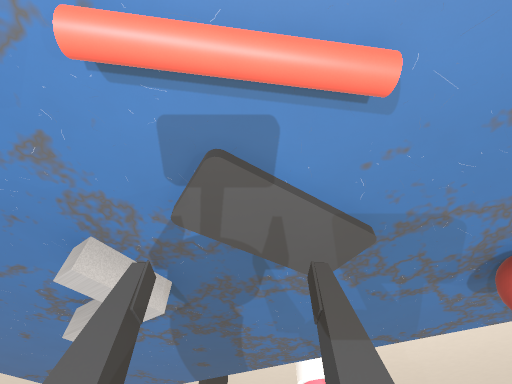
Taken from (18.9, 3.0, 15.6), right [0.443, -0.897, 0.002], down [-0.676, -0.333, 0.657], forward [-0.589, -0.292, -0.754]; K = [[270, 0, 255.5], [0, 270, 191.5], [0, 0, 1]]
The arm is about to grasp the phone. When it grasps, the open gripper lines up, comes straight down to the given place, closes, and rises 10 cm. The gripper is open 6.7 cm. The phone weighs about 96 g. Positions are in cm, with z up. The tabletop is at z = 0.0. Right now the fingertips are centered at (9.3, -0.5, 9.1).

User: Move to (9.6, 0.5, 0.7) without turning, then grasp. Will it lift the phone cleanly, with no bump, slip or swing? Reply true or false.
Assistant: false
